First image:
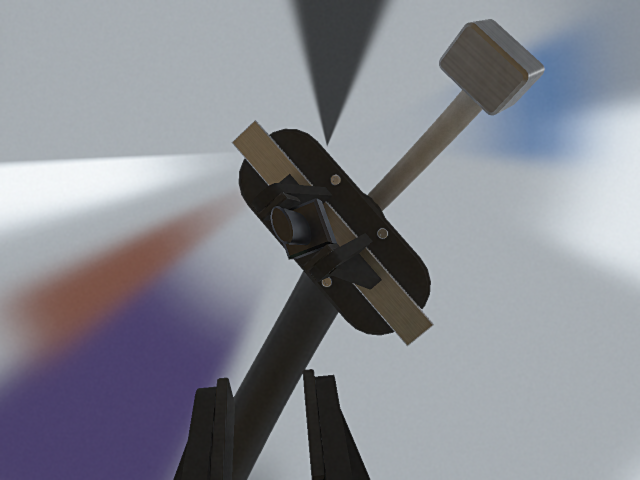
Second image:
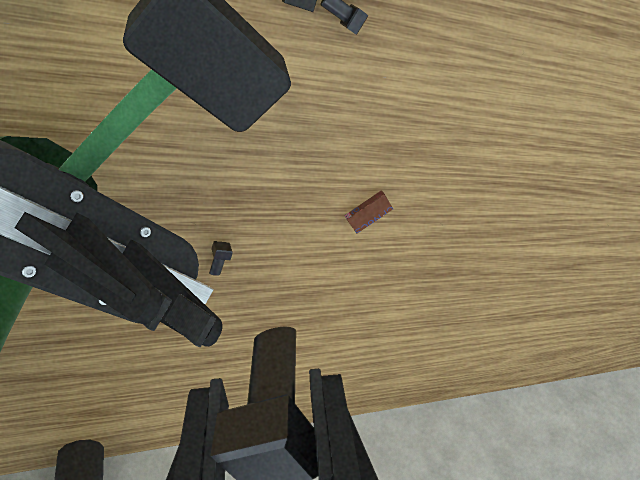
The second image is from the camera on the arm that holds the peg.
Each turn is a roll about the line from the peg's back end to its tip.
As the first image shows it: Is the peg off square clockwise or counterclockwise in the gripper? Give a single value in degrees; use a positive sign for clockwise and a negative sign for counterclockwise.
20
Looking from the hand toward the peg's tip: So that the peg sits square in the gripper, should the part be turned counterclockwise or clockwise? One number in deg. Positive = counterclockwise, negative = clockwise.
-20
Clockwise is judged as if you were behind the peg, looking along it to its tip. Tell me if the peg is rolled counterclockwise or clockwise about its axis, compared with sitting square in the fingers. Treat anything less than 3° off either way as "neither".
Counterclockwise
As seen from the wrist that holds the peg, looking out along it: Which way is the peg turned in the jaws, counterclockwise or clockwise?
Counterclockwise
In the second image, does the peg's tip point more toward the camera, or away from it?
Away
